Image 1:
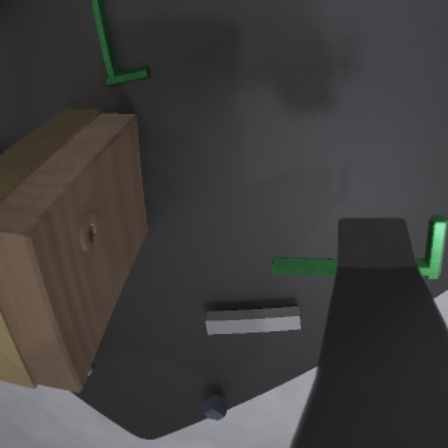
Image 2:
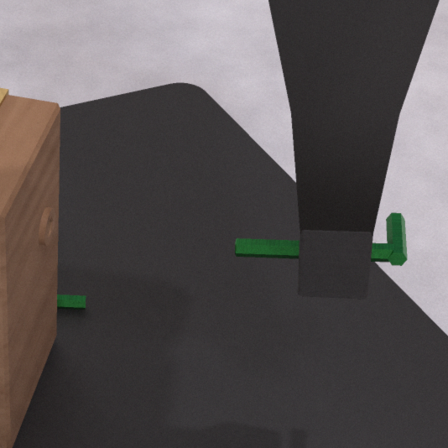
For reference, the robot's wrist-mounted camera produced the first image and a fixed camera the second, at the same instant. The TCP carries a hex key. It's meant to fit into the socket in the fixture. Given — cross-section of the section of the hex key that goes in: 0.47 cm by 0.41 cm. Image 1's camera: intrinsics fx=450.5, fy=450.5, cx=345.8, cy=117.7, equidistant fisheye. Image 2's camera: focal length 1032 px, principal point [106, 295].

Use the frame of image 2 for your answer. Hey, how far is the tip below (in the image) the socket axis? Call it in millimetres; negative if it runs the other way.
-3.6
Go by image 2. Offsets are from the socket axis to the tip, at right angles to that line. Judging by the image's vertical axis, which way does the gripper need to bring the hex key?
Down
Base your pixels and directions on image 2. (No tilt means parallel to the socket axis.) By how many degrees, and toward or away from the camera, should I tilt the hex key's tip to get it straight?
3 degrees, toward the camera.
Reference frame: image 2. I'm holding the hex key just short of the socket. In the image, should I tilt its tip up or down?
Up
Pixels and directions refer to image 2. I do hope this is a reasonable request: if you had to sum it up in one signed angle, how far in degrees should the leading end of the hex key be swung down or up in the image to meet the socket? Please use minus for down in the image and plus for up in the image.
+8°
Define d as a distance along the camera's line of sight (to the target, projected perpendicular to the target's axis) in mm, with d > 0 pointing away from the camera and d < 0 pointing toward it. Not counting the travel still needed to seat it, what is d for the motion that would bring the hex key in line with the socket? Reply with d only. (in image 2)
6.0
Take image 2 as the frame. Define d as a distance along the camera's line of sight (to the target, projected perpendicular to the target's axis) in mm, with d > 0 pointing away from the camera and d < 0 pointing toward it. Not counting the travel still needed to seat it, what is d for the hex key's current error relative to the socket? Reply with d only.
-6.0
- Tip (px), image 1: [273, 265]
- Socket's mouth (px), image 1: [92, 233]
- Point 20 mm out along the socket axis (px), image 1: [161, 238]
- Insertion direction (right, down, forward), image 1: [-0.99, -0.03, -0.16]
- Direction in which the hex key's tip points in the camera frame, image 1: [-1.00, -0.02, -0.01]
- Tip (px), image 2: [235, 247]
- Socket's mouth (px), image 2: [50, 227]
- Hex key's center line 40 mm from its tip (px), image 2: [397, 253]
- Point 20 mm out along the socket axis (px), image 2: [122, 240]
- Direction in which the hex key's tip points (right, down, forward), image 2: [-0.98, -0.04, 0.19]
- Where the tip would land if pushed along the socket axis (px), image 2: [47, 212]
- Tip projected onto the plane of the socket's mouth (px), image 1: [85, 253]
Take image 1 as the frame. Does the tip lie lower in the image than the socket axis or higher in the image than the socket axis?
Lower
